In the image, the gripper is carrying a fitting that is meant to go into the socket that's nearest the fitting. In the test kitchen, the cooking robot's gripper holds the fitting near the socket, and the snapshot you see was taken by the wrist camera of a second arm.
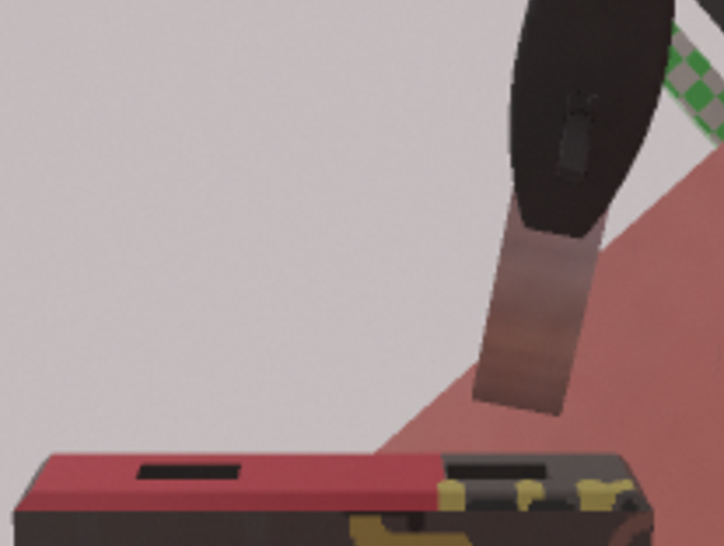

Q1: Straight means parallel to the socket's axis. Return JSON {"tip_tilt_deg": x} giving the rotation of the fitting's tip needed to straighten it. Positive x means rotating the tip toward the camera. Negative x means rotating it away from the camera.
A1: {"tip_tilt_deg": 16}
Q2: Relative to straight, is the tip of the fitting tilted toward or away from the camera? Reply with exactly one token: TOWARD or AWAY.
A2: AWAY
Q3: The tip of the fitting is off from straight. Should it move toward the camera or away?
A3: toward
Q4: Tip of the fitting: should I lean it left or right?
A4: Right.
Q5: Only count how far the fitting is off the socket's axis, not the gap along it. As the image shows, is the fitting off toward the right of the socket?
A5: Yes
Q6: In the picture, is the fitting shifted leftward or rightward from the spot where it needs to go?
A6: It's shifted rightward.
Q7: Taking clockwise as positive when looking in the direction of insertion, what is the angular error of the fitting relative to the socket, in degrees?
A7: 8°
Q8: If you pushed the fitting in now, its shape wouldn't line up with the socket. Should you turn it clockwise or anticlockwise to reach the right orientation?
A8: Turn it anticlockwise.
